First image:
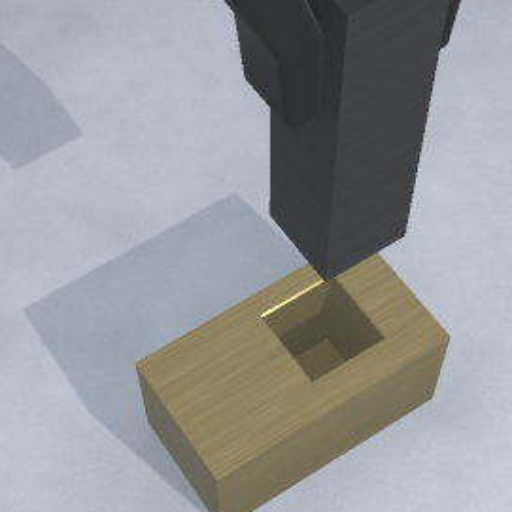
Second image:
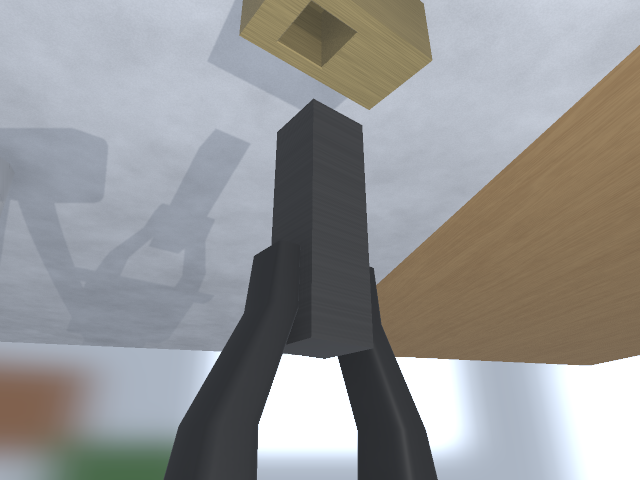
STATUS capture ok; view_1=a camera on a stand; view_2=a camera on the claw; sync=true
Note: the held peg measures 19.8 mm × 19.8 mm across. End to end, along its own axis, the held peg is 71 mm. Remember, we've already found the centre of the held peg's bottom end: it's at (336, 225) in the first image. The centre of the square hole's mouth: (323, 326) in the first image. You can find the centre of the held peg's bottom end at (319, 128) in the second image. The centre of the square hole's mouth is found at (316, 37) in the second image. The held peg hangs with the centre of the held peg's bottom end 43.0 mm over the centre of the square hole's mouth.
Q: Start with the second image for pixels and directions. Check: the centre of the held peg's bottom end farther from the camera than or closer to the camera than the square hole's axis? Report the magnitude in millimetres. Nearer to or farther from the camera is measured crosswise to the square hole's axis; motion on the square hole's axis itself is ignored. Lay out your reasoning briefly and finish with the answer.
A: The second image: tip at (319, 128), square hole at (316, 37)
The first image: tip at (336, 225), square hole at (323, 326)
Let g be the gap along the axis, d the offset away from the second image's camera, and s the offset to the right in the second image
s ≈ 0.7 mm
In the second image it looks 27.0 mm out along the axis: 0.65 g + 0.76 d = 27.0
In the first image it looks 0.9 mm across the axis (right is positive): -0.98 d - 0.21 s = 0.9
Solving: g = 42.8 mm, d = -1.1 mm
So: Closer, 1.1 mm
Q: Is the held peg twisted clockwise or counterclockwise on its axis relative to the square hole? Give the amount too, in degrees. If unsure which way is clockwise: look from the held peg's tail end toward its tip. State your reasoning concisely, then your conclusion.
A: Across its tip, its midline runs from (294, 116) to (342, 140)
Matched to the square hole, that would run from (294, 116) to (342, 140)
So it's rolled about 0°
So: 0°
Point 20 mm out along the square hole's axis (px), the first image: (327, 281)
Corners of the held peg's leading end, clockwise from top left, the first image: (269, 215), (347, 171), (405, 236), (325, 282)
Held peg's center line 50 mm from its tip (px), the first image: (353, 49)
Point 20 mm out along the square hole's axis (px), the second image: (317, 78)
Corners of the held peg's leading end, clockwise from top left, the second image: (277, 132), (313, 98), (362, 125), (324, 153)
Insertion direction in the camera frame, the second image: [0.00, -0.90, 0.43]
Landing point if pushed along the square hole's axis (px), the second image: (318, 35)
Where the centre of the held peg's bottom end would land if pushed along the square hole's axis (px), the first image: (326, 330)
